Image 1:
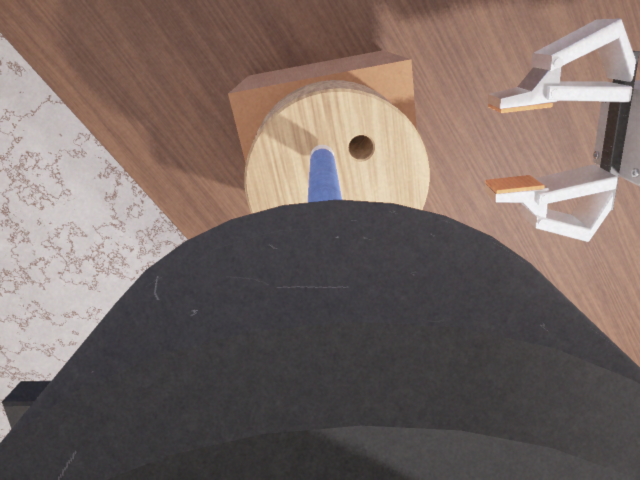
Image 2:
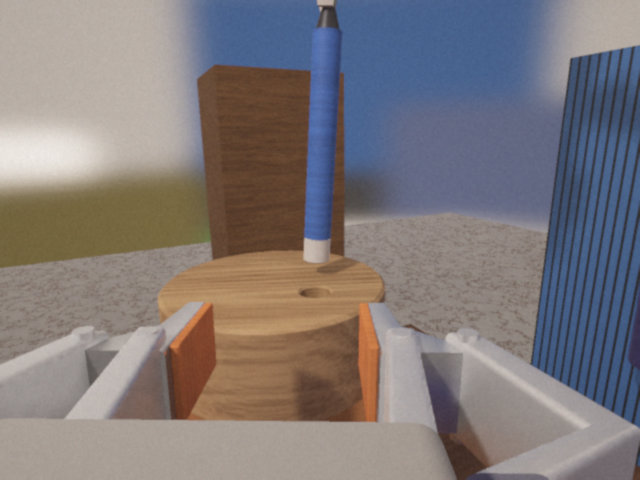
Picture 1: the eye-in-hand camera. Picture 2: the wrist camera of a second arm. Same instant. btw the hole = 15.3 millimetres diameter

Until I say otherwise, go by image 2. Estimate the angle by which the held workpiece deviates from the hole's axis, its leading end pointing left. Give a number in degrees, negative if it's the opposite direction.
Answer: 3.8

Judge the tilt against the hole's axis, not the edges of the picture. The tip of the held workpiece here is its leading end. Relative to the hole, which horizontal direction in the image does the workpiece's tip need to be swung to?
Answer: Right

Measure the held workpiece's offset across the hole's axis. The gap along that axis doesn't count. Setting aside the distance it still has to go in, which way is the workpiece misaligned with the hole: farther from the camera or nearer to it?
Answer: Farther

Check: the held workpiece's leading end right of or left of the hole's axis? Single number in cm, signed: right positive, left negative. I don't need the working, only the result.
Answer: 0.08

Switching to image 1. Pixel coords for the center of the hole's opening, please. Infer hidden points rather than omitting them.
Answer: [360, 147]

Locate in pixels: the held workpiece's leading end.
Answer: [322, 156]

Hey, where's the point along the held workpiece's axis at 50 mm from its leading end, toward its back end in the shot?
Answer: [323, 177]

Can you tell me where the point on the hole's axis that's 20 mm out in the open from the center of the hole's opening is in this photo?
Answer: [364, 156]

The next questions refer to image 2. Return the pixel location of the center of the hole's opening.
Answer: [315, 291]

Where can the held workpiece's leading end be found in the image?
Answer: [316, 260]

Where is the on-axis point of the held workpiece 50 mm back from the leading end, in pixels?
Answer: [320, 168]

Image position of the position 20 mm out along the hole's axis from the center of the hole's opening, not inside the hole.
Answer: [314, 252]

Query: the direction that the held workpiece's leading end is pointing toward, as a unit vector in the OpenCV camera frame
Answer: [-0.05, 0.97, 0.24]

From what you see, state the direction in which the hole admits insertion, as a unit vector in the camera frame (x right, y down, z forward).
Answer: [0.02, 0.97, 0.25]

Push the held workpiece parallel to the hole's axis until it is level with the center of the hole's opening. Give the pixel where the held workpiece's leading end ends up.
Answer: [316, 274]

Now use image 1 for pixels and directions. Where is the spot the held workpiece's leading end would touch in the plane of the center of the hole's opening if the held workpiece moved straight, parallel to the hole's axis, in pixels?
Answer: [321, 152]

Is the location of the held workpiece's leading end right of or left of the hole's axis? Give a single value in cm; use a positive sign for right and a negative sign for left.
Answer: -2.38

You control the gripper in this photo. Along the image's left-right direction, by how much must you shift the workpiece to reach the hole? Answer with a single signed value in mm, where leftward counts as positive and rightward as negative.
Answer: -23.8 mm

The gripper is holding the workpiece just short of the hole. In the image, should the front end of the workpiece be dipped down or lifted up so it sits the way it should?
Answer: up

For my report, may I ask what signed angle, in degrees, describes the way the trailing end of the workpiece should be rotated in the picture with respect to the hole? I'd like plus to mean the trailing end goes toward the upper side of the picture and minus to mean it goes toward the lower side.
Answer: -3.6°
